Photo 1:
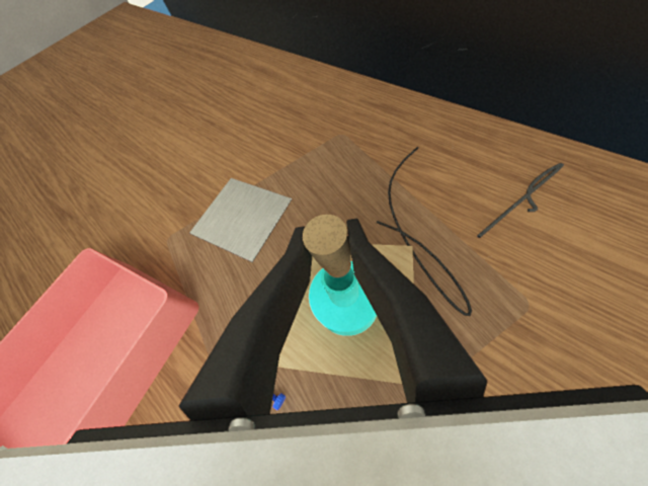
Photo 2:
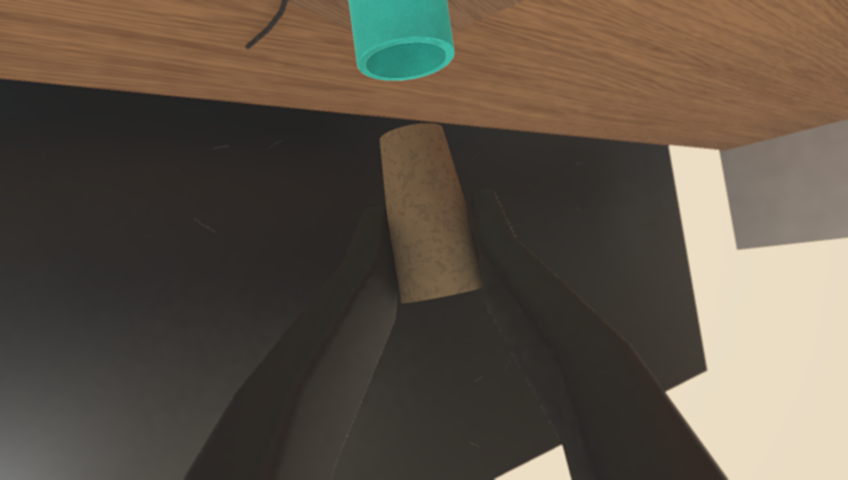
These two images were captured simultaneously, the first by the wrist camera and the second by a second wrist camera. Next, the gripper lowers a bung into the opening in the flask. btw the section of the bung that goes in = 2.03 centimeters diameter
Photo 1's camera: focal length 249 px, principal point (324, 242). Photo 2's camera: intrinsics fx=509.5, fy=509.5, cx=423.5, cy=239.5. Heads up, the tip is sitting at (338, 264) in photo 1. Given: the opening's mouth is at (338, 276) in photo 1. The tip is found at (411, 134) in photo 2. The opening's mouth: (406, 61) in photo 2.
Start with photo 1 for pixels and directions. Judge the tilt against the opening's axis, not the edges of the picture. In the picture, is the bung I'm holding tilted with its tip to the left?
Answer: No
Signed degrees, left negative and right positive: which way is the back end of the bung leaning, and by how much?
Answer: -3°
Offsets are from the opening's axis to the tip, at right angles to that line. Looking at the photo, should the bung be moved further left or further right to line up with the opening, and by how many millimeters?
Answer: Further left, 1.6 mm
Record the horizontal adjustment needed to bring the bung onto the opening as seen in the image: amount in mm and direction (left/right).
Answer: 1.6 mm left
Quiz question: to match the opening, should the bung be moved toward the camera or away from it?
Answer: Toward it
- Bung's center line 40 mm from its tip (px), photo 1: (325, 235)
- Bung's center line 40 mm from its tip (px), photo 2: (441, 287)
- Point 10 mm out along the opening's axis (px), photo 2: (411, 99)
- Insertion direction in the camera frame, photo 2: [-0.14, -0.99, 0.07]
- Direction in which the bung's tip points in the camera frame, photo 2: [-0.19, -0.98, 0.07]
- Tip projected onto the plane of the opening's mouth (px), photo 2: (401, 64)
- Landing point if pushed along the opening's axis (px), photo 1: (340, 274)
